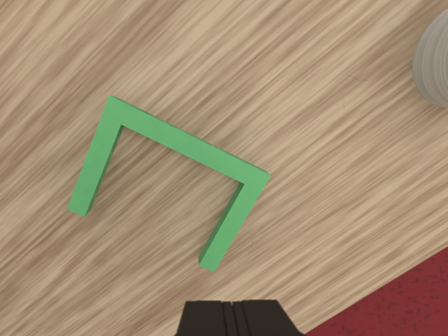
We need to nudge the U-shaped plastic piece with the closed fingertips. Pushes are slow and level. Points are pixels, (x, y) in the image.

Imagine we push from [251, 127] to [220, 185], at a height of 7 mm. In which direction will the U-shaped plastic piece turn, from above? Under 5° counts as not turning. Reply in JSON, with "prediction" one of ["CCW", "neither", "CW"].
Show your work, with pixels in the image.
In the image, it goes mostly down.
The center of mass is at [175, 174].
The push's line passes right of the center of mass.
Pushing down, right of the center of mass, turns it clockwise.
Answer: {"prediction": "CW"}
